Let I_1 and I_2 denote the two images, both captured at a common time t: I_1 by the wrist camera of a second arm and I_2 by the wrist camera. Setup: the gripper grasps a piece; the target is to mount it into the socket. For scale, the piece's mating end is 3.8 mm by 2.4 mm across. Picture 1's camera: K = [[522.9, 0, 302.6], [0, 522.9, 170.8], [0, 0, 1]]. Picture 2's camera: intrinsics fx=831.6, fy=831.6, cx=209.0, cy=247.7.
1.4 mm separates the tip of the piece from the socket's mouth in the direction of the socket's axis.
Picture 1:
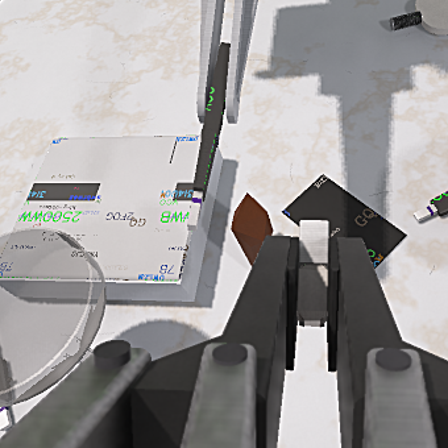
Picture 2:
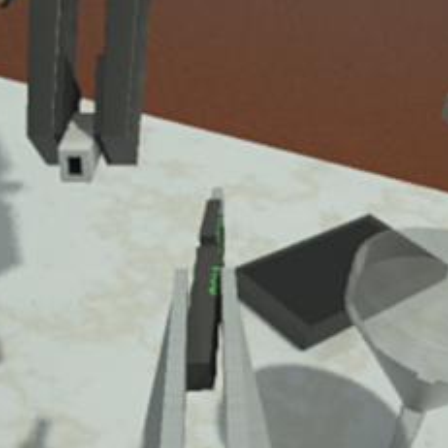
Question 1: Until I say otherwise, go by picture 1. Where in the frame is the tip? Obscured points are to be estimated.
(191, 228)

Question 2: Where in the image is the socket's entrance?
(314, 226)

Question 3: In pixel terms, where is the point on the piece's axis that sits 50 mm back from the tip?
(221, 82)

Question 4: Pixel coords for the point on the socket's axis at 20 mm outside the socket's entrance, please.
(315, 158)

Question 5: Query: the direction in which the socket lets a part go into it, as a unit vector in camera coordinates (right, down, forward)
[-0.03, 0.86, -0.51]

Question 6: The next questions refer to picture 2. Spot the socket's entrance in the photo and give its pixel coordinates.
(74, 166)

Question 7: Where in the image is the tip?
(218, 194)

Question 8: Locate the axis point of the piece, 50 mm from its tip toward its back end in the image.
(203, 325)

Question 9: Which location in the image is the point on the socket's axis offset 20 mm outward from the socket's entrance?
(59, 207)

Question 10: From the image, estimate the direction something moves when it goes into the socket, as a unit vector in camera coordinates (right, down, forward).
[0.02, -0.50, 0.87]

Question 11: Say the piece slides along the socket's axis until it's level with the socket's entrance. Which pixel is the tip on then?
(218, 191)

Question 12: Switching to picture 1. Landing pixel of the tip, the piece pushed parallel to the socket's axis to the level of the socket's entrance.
(191, 233)

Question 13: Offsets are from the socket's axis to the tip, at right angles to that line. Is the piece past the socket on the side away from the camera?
Yes

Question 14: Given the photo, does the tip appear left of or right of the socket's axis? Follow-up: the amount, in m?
Left, 0.0311 m

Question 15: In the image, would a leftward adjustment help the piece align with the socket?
No

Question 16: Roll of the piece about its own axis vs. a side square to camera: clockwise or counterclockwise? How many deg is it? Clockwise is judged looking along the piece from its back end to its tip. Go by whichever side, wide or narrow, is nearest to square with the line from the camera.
Hard to tell from this view: probably between 39 degrees clockwise and 3 degrees counterclockwise. A closer look or another angle would help.

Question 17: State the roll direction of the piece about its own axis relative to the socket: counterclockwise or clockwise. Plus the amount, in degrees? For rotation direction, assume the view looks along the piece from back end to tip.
Can't tell exactly from this view: somewhere between 15 degrees clockwise and 14 degrees counterclockwise. A closer look or another angle would help.

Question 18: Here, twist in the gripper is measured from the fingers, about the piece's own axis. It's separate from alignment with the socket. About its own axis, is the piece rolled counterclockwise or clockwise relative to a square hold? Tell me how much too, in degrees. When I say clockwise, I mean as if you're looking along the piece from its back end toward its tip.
Unclear from this view: somewhere between 4 degrees clockwise and 25 degrees counterclockwise. A closer look or another angle would help.

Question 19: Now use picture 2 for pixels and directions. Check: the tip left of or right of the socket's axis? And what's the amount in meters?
Right, 0.0326 m
